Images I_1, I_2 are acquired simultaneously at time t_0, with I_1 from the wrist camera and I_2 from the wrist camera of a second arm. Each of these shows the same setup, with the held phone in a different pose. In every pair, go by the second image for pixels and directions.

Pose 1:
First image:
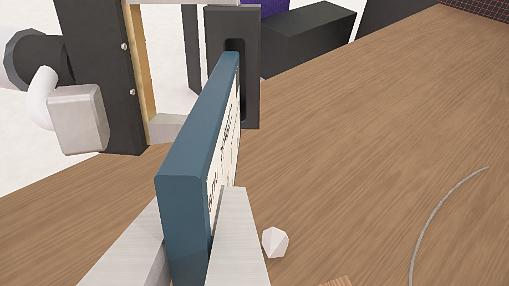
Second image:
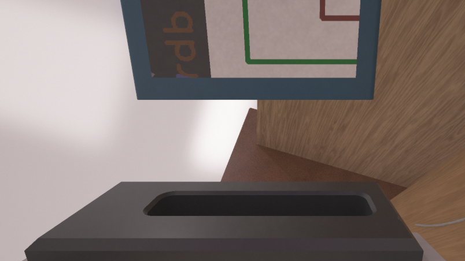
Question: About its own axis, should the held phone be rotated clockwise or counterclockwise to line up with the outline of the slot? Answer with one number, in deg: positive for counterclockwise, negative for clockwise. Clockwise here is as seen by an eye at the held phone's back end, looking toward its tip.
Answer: 0
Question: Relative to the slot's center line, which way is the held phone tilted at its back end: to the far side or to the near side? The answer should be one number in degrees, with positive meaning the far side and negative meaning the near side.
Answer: 0
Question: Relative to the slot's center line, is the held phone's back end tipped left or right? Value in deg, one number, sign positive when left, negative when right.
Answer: 0
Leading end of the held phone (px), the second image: (257, 97)
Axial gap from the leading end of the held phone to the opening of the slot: 28.8 mm

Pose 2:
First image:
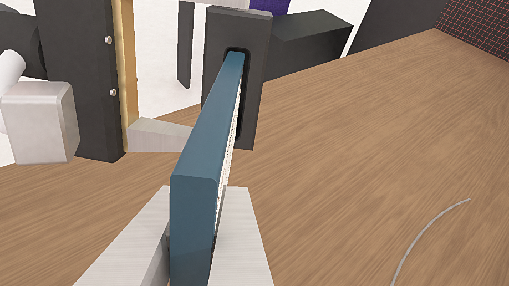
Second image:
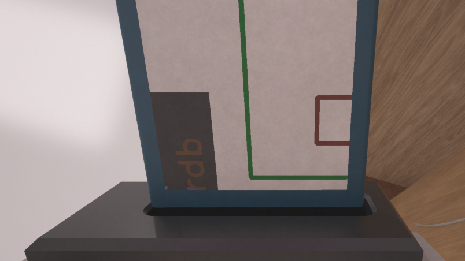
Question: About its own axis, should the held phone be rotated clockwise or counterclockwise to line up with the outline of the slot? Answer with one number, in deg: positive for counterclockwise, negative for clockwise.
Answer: 0
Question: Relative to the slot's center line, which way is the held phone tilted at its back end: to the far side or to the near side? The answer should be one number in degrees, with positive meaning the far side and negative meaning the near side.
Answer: 0
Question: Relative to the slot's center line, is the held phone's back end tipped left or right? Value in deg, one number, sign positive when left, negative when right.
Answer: 0
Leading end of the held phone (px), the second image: (259, 199)
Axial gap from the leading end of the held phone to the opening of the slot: 1.2 mm

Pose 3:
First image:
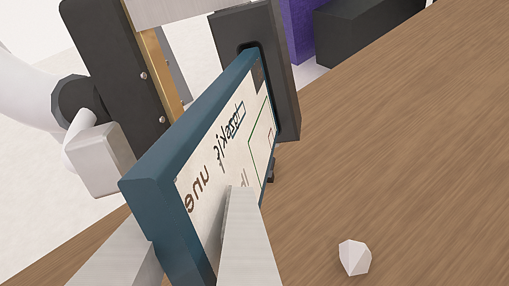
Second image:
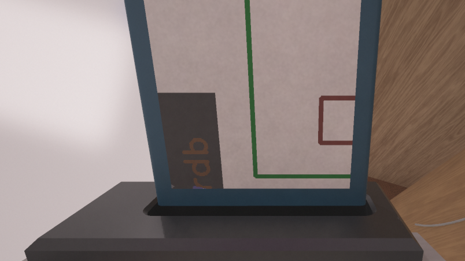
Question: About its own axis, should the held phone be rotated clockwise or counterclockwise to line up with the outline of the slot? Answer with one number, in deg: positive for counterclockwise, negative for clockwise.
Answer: 0
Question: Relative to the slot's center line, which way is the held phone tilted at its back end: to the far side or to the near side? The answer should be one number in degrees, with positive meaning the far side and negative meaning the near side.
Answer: 0
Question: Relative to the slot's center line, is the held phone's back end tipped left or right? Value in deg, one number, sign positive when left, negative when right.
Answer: 0
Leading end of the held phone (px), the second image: (263, 198)
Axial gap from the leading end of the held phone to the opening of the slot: 0.9 mm

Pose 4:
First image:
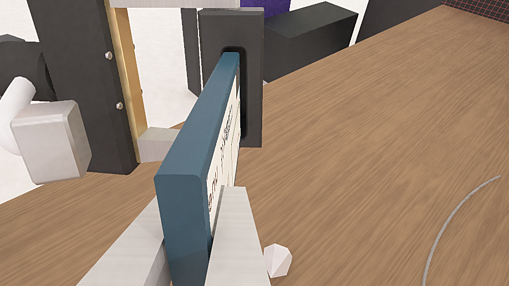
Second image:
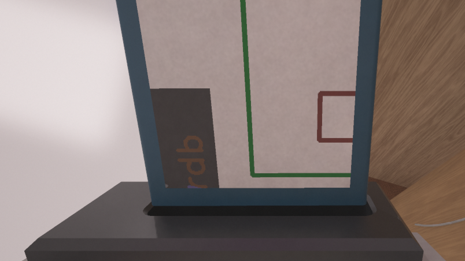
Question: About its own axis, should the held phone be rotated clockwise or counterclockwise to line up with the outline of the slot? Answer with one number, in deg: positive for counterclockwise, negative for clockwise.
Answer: 0
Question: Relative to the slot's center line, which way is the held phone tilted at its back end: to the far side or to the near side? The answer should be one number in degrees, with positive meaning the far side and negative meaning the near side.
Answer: 0
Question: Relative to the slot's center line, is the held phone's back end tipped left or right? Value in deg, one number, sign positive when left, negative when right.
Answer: 0
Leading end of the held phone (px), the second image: (260, 197)
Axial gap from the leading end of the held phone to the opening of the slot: 2.1 mm
